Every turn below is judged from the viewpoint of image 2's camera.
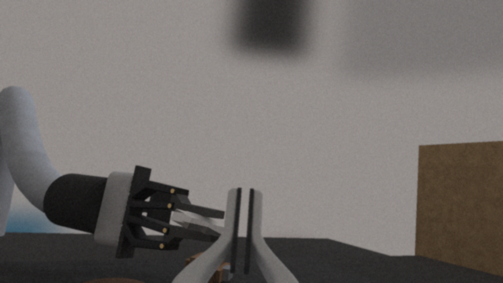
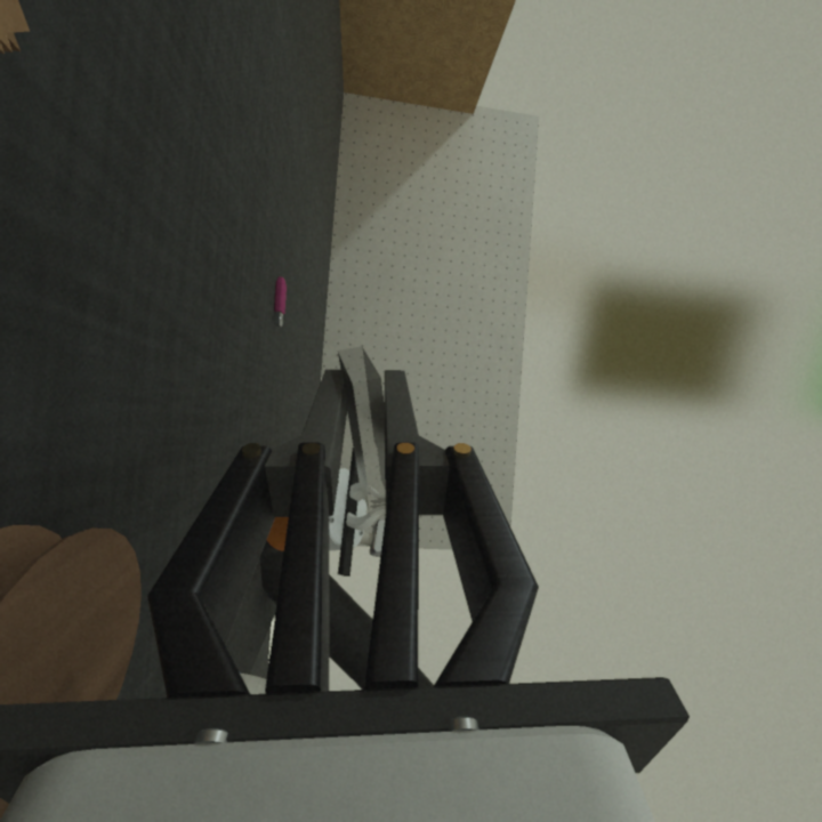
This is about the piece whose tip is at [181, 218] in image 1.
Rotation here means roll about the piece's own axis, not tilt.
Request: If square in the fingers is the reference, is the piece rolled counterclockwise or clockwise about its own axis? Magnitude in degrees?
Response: Counterclockwise, 15 degrees
